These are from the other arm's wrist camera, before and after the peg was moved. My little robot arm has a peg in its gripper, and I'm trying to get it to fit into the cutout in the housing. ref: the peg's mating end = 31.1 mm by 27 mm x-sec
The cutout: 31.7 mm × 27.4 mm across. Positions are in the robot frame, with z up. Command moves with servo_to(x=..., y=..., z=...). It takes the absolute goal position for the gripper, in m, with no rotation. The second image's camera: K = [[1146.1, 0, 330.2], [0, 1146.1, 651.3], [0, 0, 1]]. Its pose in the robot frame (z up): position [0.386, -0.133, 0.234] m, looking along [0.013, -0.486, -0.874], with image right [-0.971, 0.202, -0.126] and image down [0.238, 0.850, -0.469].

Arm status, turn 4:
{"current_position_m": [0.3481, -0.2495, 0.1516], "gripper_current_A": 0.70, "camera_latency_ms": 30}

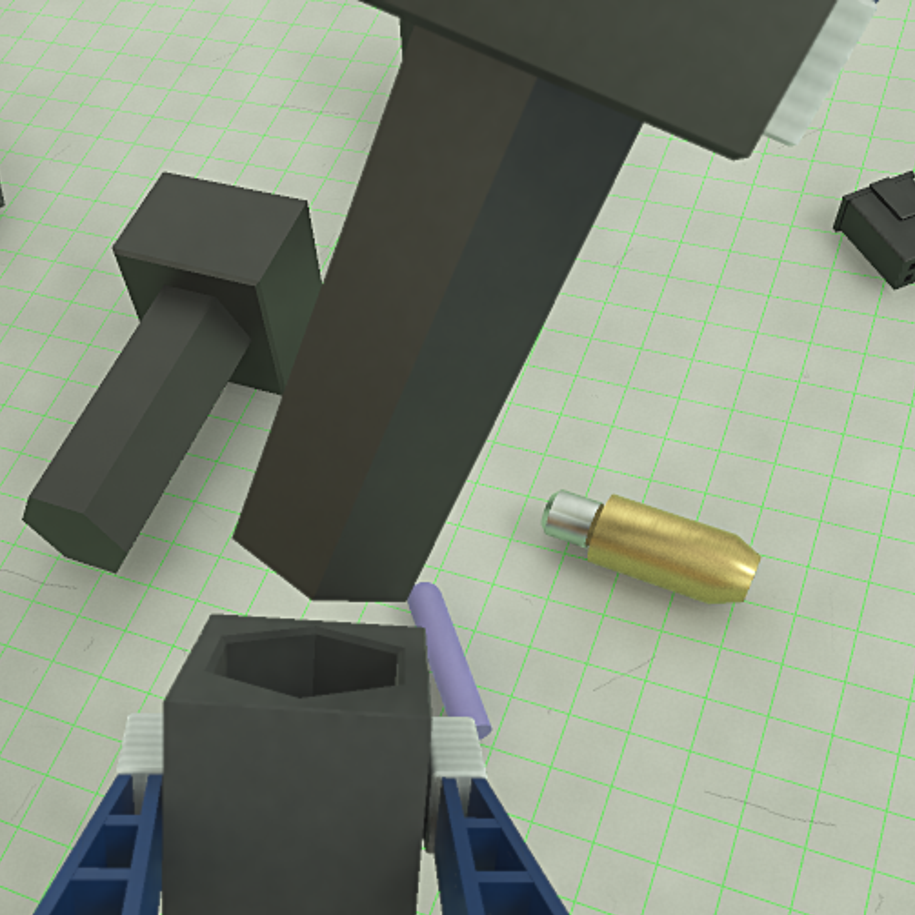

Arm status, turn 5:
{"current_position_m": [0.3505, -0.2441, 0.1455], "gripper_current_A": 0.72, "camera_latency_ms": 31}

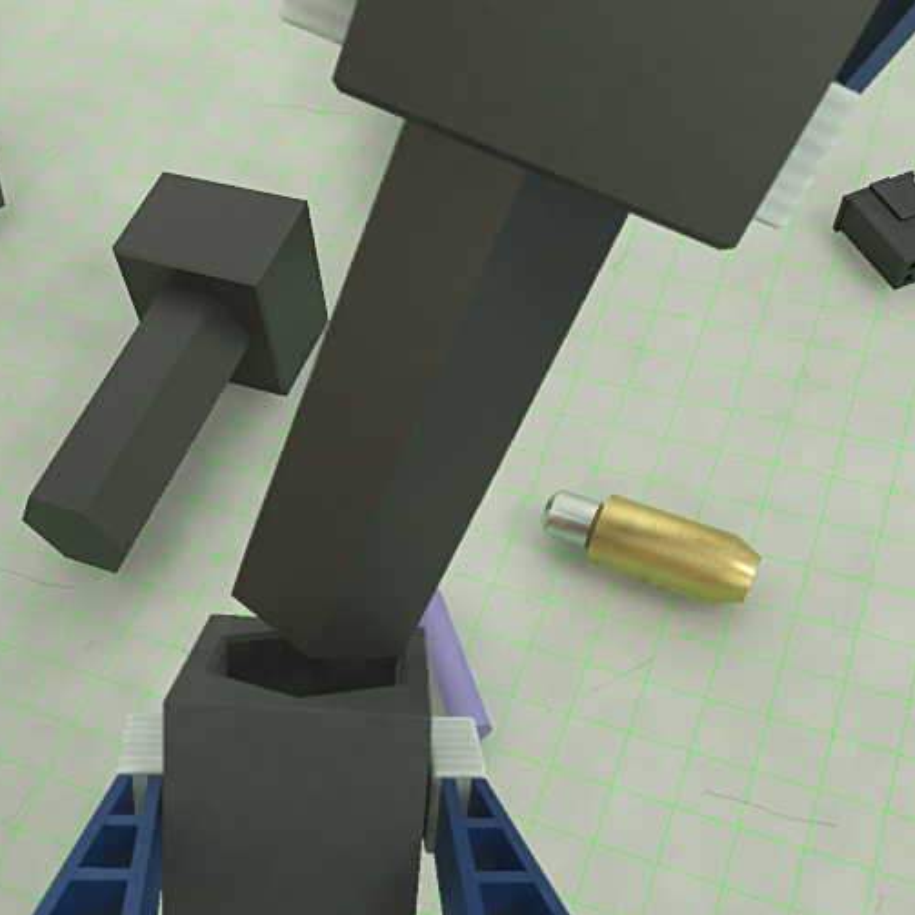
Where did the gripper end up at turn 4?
[0.3481, -0.2495, 0.1516]
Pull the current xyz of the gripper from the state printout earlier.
[0.3505, -0.2441, 0.1455]
